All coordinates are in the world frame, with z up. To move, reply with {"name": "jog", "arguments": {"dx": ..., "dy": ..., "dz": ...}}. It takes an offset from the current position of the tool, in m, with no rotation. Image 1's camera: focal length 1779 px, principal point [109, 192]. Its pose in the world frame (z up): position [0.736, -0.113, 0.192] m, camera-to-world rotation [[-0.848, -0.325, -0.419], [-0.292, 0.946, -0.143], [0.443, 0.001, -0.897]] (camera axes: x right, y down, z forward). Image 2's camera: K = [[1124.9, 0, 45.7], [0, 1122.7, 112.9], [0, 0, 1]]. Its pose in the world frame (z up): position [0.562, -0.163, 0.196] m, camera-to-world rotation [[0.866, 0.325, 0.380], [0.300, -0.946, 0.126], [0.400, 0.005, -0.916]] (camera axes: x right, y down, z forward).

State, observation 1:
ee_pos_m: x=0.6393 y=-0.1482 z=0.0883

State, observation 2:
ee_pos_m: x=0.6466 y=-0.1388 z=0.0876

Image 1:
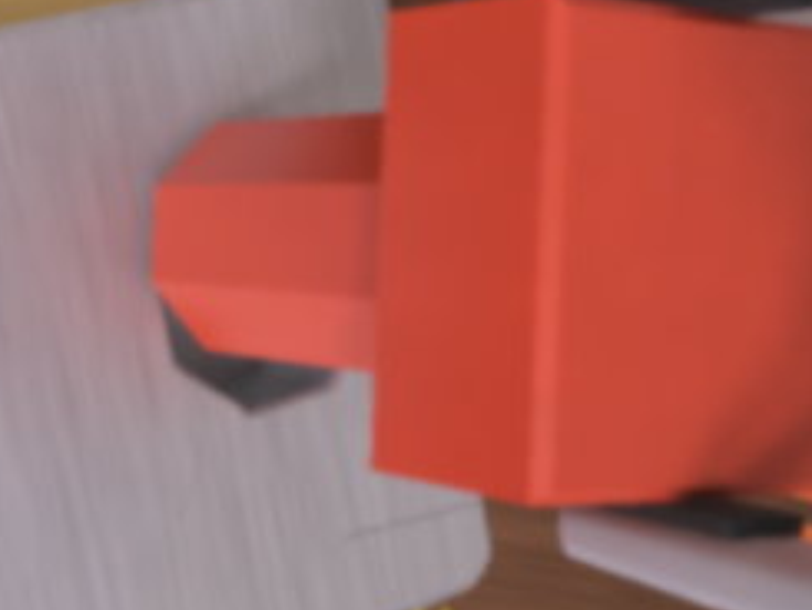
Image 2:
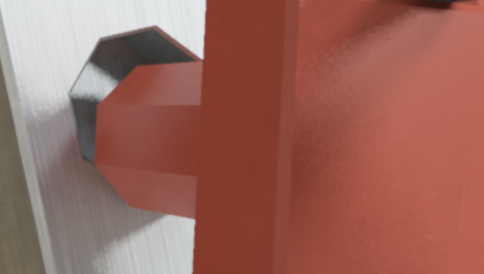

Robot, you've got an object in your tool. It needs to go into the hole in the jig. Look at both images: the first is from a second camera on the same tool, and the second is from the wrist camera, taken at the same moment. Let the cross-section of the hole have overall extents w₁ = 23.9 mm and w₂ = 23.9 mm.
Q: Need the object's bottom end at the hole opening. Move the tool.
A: {"name": "jog", "arguments": {"dx": -0.0041, "dy": 0.0038, "dz": -0.0006}}
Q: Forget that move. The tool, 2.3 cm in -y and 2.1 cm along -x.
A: {"name": "jog", "arguments": {"dx": -0.0210, "dy": -0.0230, "dz": 0.0000}}
